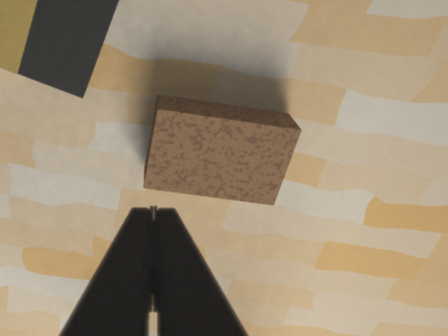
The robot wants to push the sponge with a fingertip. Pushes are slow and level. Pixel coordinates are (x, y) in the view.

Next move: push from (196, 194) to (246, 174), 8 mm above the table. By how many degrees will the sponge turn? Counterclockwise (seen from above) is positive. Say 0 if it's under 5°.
20
